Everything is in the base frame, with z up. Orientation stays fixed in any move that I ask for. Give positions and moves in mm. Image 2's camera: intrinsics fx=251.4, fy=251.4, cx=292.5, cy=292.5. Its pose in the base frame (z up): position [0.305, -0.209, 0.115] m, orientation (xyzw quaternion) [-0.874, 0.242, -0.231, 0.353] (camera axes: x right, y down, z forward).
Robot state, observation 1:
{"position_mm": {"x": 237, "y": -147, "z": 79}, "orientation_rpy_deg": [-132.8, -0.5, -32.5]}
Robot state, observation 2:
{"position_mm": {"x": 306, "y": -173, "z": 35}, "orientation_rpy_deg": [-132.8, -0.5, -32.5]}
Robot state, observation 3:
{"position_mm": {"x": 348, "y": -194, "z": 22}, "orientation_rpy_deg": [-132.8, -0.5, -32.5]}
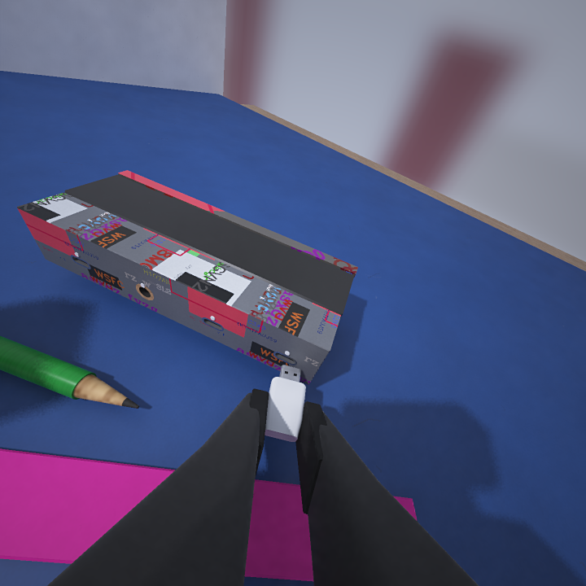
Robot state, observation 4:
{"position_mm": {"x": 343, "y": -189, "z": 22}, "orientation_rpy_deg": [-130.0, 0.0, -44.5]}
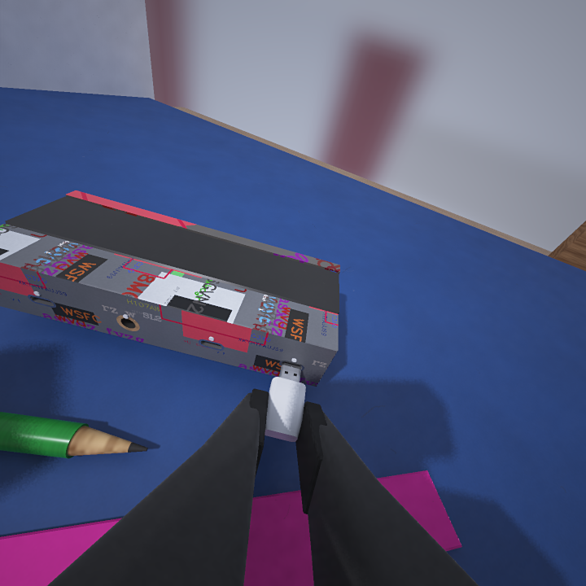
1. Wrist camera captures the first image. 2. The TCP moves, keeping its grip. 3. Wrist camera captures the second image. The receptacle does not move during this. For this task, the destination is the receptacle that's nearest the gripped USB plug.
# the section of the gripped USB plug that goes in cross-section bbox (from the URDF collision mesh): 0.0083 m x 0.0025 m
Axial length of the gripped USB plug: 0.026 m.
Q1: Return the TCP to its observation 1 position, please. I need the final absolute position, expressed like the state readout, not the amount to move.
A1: {"x": 237, "y": -147, "z": 79}

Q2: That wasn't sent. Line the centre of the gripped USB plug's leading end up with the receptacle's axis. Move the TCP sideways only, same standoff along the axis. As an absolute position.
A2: {"x": 343, "y": -189, "z": 22}
